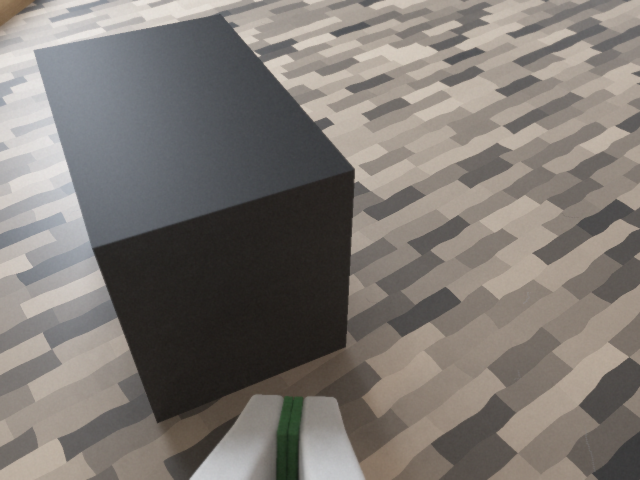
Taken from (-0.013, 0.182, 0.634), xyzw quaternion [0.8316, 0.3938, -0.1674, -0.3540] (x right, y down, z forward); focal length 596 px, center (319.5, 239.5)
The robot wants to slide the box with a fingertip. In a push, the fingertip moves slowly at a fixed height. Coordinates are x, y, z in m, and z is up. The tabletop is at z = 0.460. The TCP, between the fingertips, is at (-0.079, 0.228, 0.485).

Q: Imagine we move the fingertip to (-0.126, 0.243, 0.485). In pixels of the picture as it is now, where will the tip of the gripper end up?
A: (243, 302)

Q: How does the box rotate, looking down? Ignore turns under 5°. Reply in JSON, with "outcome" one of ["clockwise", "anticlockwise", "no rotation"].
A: {"outcome": "no rotation"}
